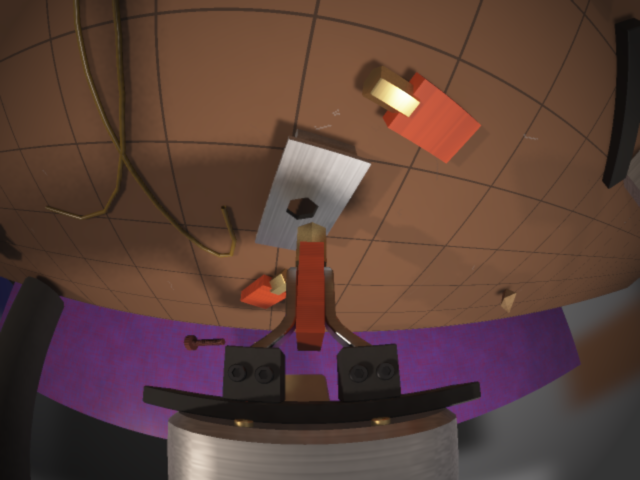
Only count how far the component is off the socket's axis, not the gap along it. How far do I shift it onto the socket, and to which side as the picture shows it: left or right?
3.6 mm to the left
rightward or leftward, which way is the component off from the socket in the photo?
rightward
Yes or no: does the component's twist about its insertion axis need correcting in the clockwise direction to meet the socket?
Yes
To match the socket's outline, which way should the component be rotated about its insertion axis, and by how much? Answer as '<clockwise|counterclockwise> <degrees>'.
clockwise 18.1
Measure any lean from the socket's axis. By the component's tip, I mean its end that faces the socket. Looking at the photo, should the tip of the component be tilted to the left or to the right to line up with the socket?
To the left.
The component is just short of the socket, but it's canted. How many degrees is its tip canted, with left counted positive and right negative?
-2.9°
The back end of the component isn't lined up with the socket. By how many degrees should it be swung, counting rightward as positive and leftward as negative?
+2.9°
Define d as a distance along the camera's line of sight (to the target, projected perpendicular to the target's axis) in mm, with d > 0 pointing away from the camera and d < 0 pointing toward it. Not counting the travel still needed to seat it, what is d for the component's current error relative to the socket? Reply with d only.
3.9
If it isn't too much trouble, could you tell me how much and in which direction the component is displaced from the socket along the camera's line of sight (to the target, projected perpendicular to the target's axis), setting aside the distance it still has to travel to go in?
3.9 mm away from the camera
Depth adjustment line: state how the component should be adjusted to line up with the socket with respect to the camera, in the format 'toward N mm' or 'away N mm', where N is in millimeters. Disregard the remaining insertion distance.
toward 3.9 mm
